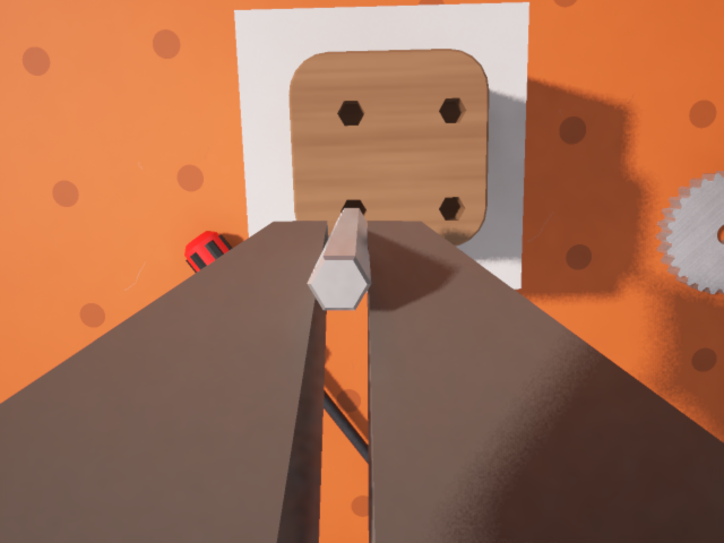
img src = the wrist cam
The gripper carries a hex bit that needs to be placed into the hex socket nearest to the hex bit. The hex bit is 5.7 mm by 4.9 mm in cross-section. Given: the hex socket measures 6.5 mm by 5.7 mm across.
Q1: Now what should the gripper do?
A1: It's lined up and straight, so push it straight in.
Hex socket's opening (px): [353, 211]
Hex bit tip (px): [351, 220]
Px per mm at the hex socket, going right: 4.1
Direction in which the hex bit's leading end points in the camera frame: [0.00, -0.19, 0.98]

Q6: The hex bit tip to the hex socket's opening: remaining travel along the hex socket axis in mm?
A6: Unclear from nearly end-on: probably 16 to 30 mm. A side view would settle it.
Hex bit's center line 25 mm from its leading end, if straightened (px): [348, 236]
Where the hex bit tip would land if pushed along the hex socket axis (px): [353, 210]
